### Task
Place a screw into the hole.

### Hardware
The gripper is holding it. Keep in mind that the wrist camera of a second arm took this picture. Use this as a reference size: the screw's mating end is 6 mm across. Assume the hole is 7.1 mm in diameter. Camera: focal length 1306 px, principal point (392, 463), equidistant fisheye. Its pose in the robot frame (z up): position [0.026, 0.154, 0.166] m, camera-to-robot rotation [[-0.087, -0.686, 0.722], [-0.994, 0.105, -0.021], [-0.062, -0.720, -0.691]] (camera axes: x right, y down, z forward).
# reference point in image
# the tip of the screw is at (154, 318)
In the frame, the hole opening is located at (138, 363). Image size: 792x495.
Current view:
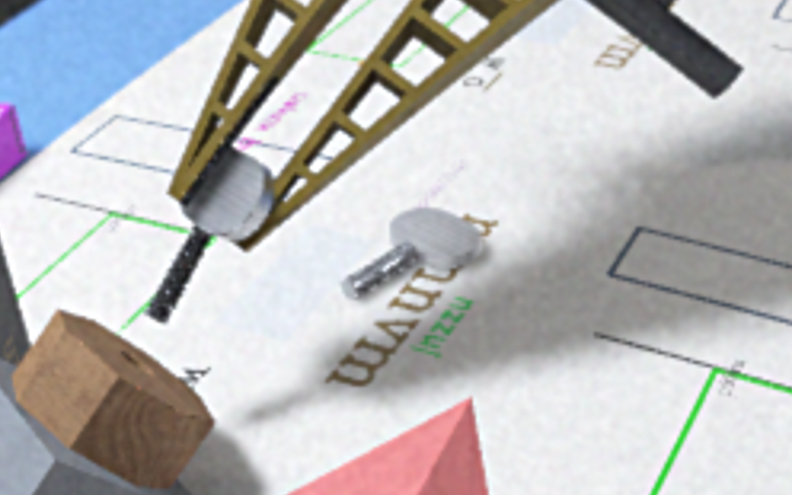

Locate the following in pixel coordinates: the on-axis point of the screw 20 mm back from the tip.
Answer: (202, 232)
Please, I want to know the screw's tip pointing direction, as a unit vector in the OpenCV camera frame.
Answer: [-0.50, 0.86, 0.13]
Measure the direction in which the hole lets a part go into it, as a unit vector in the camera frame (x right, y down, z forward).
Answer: [-0.59, 0.80, 0.12]
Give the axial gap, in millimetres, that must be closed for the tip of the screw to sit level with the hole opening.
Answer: 8 mm
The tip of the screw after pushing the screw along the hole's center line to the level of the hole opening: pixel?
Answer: (132, 350)
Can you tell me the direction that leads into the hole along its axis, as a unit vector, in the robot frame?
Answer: [-0.41, 0.67, -0.62]
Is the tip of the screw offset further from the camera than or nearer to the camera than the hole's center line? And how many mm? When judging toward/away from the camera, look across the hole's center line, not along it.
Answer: Can't tell exactly from this view: probably between 4 mm nearer and 12 mm further. I'd look again from closer, or from another side.
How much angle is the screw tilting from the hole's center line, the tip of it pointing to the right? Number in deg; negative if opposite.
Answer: 6.3
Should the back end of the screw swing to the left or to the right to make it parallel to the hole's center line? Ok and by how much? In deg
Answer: 6.3 degrees right
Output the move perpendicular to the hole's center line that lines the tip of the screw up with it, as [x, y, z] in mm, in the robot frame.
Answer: [-7.9, -2.2, 2.8]
